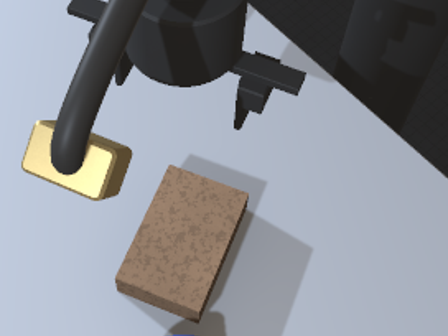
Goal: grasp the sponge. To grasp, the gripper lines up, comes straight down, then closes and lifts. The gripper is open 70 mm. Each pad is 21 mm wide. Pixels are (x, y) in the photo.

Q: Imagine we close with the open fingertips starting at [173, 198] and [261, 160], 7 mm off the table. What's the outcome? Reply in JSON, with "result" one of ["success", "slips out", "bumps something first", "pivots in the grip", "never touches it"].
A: {"result": "bumps something first"}
